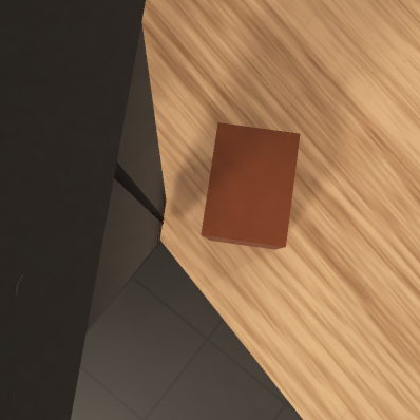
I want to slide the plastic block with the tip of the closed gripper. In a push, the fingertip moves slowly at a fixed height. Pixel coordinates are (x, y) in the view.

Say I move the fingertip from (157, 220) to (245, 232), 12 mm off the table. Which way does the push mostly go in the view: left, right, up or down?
right

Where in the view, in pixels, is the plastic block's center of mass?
(249, 193)

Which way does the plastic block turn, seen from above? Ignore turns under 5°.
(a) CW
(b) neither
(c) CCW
c
